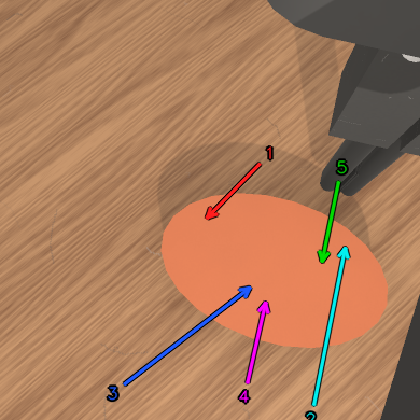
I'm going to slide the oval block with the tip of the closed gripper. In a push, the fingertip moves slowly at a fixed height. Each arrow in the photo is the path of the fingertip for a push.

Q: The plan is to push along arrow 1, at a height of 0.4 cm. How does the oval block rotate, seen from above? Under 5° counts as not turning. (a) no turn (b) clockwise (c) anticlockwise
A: c
